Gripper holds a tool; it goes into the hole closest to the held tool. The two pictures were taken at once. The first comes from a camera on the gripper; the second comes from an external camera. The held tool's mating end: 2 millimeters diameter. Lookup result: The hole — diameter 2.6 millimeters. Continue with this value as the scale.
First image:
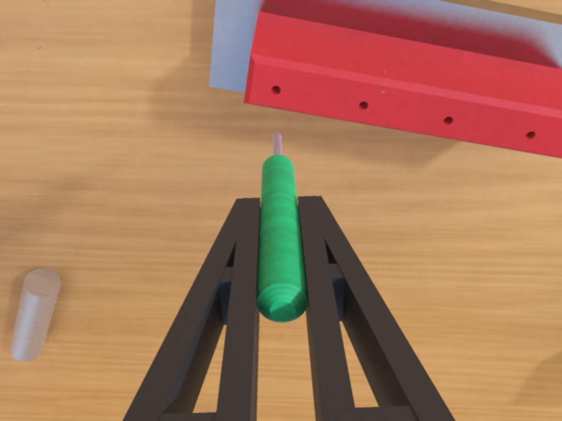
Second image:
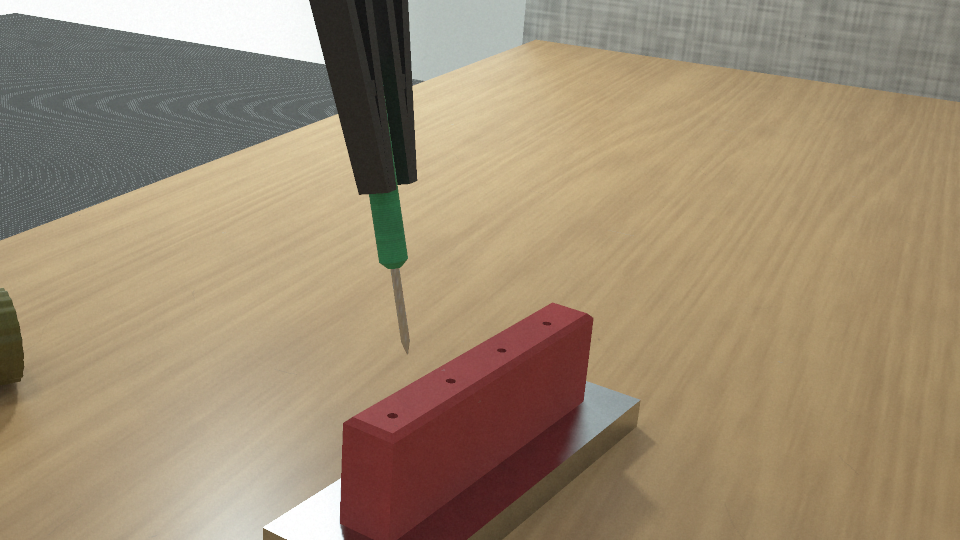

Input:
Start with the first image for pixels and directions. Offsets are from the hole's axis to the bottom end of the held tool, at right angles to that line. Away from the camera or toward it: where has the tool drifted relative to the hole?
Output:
Away from it
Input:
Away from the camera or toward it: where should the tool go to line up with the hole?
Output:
Toward it
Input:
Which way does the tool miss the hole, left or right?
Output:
right
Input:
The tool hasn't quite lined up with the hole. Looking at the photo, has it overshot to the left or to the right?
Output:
It has overshot to the right.
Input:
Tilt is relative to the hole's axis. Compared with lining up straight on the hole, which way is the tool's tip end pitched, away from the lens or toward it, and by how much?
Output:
Away from the lens, 14°
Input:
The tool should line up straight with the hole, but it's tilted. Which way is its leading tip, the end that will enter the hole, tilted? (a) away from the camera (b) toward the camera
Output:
a
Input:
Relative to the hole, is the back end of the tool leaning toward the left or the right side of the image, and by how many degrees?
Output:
Toward the right side, 2 degrees
